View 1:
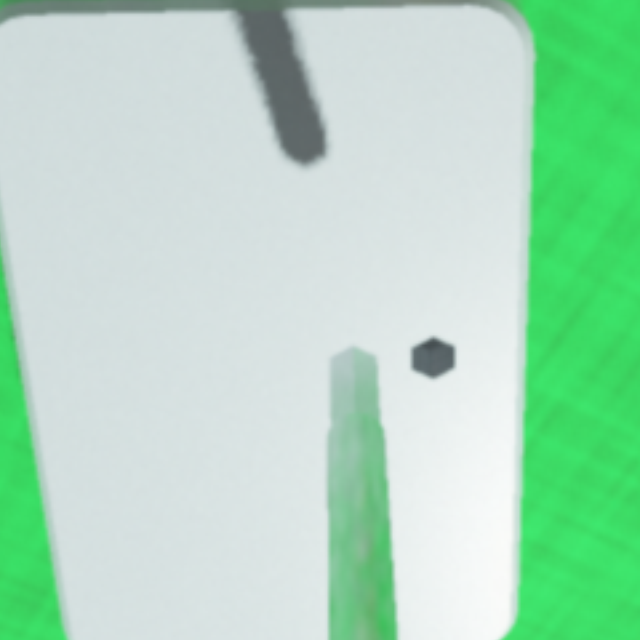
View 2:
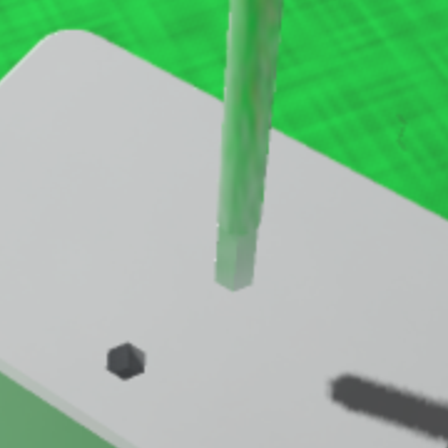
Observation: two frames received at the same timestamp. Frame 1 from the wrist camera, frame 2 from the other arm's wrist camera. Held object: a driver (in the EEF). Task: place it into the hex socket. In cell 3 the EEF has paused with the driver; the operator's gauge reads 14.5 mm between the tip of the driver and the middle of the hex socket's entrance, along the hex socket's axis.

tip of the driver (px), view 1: [353, 367]
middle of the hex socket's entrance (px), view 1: [433, 358]
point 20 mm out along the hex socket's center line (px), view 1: [448, 488]
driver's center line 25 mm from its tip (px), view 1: [361, 563]
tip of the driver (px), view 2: [233, 275]
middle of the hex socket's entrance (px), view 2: [126, 361]
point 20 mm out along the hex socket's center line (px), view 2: [126, 252]
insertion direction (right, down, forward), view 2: [0.01, 0.70, 0.72]
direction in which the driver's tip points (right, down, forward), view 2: [0.01, 0.70, 0.72]
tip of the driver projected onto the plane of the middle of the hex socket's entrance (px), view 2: [227, 352]
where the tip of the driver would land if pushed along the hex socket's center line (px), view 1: [351, 280]
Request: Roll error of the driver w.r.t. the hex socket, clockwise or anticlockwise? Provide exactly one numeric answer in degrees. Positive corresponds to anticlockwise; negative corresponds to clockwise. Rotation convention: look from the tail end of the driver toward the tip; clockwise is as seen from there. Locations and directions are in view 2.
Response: 0
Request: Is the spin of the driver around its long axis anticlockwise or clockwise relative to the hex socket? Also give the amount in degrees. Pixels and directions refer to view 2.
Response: 0°
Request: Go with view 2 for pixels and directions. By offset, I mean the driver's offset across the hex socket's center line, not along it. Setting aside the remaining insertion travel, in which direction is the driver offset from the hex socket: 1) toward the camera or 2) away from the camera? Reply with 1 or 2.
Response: 2
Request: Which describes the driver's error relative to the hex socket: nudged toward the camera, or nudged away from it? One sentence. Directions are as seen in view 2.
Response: It's nudged away from the camera.
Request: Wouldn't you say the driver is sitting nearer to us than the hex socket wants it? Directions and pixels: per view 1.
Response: Yes
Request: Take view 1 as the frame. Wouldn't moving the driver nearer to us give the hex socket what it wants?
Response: No
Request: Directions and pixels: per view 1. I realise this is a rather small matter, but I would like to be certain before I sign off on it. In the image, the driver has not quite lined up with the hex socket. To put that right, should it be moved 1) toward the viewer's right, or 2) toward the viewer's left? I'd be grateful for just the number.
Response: 1
